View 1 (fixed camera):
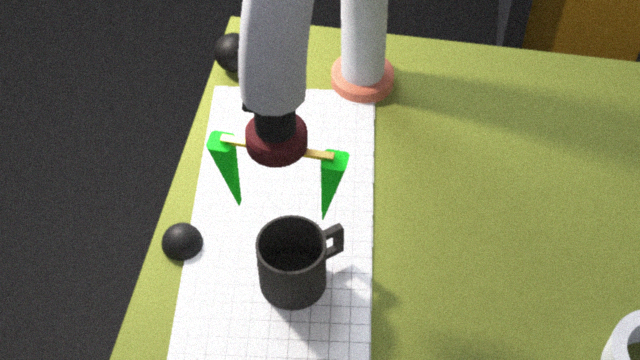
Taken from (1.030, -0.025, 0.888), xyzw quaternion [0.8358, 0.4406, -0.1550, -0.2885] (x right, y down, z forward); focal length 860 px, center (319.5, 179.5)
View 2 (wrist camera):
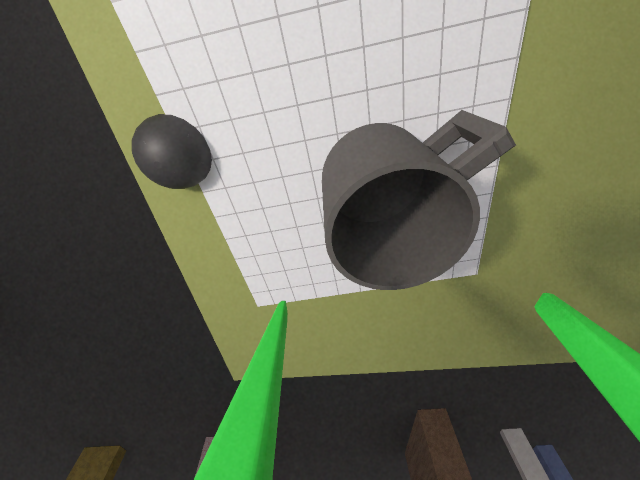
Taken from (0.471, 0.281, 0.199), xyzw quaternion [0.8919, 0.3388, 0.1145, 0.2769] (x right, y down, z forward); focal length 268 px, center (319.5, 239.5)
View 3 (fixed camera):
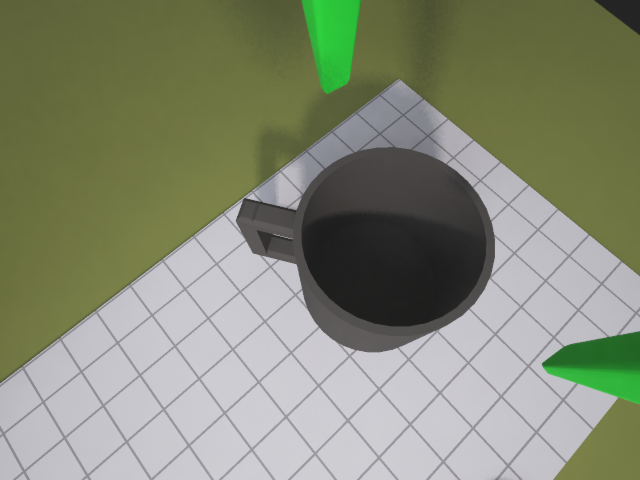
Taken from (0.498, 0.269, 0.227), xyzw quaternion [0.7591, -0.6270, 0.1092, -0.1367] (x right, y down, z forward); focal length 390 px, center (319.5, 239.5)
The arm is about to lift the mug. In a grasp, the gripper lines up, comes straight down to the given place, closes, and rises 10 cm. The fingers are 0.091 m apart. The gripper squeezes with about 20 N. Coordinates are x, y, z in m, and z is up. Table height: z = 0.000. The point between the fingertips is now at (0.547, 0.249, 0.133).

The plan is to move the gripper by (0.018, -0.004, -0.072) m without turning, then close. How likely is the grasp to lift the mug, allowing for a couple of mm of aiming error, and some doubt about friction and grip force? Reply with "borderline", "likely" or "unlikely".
likely
